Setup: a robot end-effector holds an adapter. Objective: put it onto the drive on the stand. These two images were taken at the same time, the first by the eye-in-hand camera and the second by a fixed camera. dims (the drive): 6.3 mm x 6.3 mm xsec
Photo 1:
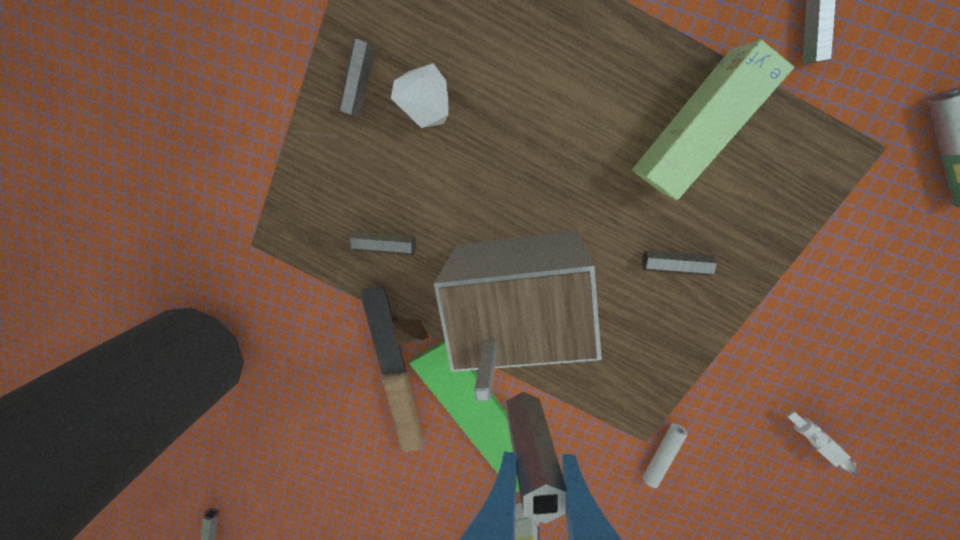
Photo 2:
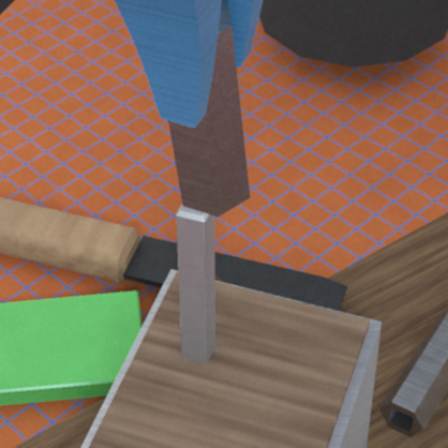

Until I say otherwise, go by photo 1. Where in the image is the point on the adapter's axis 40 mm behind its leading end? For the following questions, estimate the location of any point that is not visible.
(544, 498)
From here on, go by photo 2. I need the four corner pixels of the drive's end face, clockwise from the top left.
(187, 194), (211, 200), (203, 217), (178, 211)
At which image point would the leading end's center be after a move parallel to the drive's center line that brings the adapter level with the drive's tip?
(215, 283)
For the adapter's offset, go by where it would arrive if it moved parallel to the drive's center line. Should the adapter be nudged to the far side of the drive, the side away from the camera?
Yes
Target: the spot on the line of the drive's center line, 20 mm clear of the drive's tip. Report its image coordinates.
(193, 131)
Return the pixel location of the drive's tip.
(195, 205)
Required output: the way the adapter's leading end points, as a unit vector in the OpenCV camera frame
[0.16, 0.64, 0.75]
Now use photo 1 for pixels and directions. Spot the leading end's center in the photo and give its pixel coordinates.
(523, 407)
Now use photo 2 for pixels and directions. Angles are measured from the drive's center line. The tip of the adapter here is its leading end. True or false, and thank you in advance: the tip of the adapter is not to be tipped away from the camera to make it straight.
True
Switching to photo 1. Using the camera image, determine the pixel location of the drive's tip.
(482, 395)
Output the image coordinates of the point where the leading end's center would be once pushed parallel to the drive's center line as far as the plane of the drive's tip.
(523, 370)
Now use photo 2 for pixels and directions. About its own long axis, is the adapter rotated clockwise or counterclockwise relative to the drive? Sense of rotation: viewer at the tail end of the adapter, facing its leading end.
clockwise
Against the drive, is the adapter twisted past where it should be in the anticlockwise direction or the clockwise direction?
clockwise
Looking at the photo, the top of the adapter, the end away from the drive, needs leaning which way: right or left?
right
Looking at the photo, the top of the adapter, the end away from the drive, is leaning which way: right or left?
left
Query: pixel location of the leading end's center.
(214, 188)
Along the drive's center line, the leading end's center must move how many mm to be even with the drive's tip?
24.9 mm
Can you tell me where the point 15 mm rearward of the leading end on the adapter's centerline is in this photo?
(207, 132)
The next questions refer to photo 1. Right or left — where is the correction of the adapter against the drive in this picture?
Left
